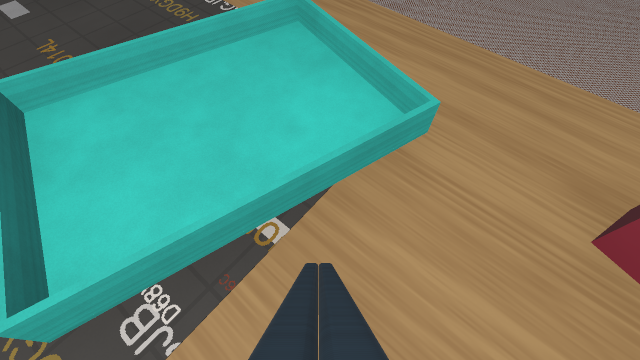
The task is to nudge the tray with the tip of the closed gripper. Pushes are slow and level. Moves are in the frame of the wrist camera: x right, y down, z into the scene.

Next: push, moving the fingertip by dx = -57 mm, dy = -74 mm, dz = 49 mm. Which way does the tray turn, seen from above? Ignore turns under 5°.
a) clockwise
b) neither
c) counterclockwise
b

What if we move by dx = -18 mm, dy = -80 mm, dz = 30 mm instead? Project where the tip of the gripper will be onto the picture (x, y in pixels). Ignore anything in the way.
(285, 105)

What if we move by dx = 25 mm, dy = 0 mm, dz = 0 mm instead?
(375, 273)

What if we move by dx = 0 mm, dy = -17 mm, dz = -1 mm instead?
(318, 234)

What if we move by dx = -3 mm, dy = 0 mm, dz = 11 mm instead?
(311, 265)

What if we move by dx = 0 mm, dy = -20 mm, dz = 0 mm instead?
(318, 227)
